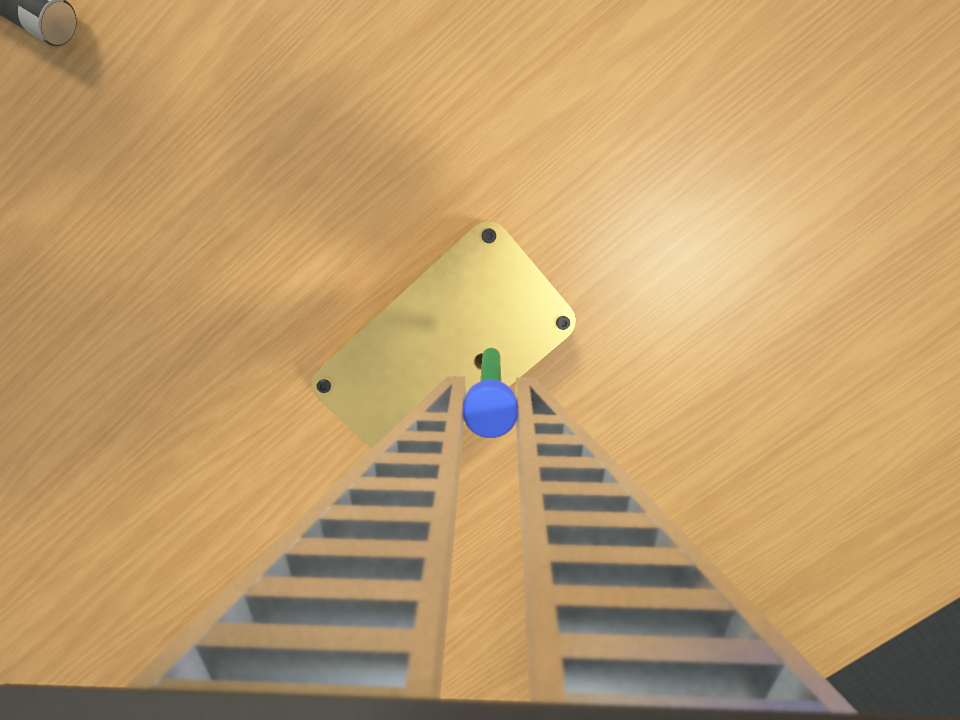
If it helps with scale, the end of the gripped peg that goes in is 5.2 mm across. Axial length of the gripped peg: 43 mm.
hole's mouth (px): (482, 361)
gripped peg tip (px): (491, 355)
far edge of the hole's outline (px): (484, 369)
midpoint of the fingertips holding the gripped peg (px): (490, 389)
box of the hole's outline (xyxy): [474, 354, 490, 369]
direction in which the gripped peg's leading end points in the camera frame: [0.03, -0.28, 0.96]
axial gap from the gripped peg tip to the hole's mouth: 35 mm
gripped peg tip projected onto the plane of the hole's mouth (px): (483, 327)
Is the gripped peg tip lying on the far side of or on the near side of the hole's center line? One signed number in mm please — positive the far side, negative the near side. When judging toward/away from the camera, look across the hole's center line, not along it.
-12
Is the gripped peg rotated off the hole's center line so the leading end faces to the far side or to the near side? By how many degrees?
far side, 2°
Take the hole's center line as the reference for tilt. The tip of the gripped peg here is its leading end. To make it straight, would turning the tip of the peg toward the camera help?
Yes
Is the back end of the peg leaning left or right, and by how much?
Left, 5°
